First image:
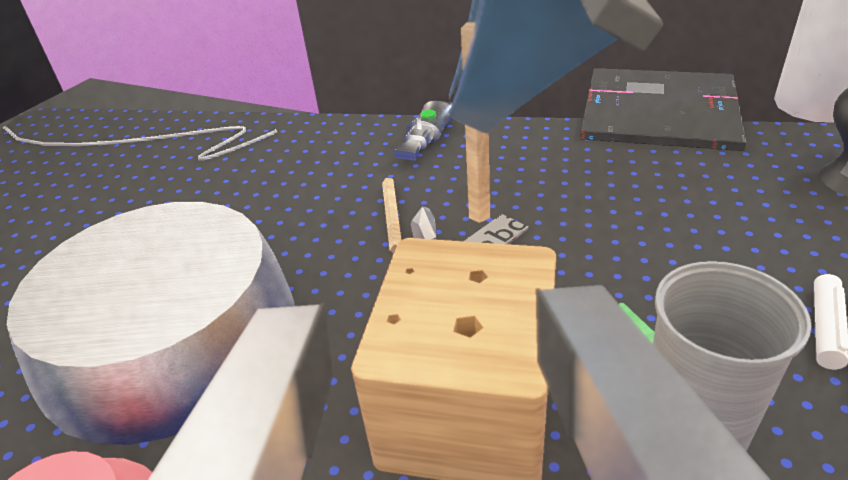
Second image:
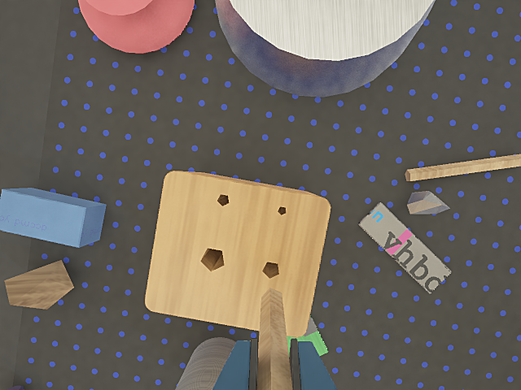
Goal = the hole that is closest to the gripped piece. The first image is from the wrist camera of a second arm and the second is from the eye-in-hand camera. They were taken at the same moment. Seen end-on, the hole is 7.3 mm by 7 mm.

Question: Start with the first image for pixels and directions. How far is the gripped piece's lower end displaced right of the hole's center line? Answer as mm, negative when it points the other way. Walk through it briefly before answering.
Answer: Tip at (479, 216), hole at (477, 276)
Gap along the axis ≈ 27.1 mm
Pushed straight in, it lands at (481, 275)
Its miss has a component of 3.7 px right
Scale that way ≈ 2.76 px/mm
Offset = 3.7 / 2.76 = 1.3 mm
Answer: 1.3

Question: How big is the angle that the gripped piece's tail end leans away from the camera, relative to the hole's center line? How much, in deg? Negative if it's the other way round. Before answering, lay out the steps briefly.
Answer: If it were straight, the gripped piece would be seen about 54° from end-on
It's seen about 54° from end-on
Its tail end leans 54 - 54 = 0°
Answer: 0

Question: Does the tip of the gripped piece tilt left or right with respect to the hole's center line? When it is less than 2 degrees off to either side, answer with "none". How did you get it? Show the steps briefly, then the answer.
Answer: Tip at (479, 216)
50 mm back along its center line: (475, 75)
If it were straight, that would be at (475, 75)
The difference has a component of 0.0 px left
At about 3.5 px/mm, that's 0.0 / 3.5 = 0.0 mm
Its tail end leans asin(0.0 / 50) = 0° that way
Answer: none

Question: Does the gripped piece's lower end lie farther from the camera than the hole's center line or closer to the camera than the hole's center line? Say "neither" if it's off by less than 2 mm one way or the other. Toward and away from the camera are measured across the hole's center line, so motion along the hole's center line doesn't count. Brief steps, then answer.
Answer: The first image: tip at (479, 216), hole at (477, 276)
The second image: tip at (272, 298), hole at (271, 269)
Let g be the gap along the axis, d the offset away from the first image's camera, and s the offset to the right in the first image
s ≈ 1.3 mm
In the first image it looks 20.3 mm out along the axis: 0.74 g + 0.67 d = 20.3
In the second image it looks 0.1 mm across the axis (right is positive): 1.0 d - 0.05 s = 0.1
Solving: g = 27.3 mm, d = 0.2 mm
Answer: neither

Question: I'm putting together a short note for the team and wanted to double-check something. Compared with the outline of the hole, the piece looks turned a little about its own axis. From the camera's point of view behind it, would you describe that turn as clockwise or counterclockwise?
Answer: Clockwise

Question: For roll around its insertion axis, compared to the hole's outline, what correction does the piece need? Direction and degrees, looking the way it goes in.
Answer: Counterclockwise 13°
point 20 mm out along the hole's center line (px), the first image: (476, 233)
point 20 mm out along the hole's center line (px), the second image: (271, 286)
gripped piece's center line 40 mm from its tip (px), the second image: (274, 373)
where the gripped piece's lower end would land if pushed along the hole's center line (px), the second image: (271, 273)
